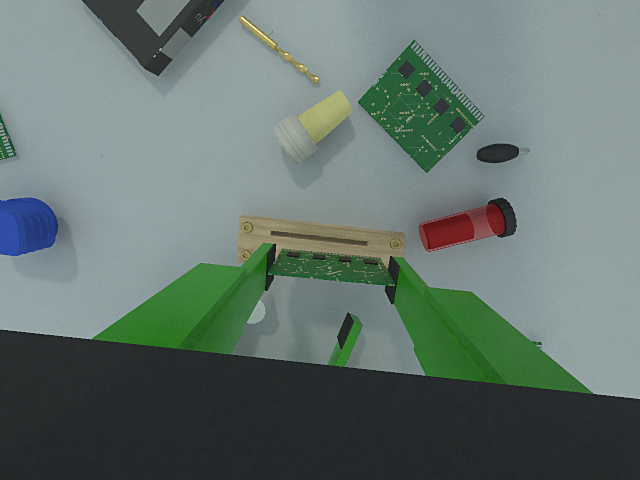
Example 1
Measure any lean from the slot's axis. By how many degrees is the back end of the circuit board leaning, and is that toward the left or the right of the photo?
2°, toward the right.
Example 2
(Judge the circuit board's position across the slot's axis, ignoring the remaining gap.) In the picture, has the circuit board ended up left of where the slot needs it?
No
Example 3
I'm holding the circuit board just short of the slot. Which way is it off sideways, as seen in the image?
Right.
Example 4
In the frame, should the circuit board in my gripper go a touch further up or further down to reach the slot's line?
up
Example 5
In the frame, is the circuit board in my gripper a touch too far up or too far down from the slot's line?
down
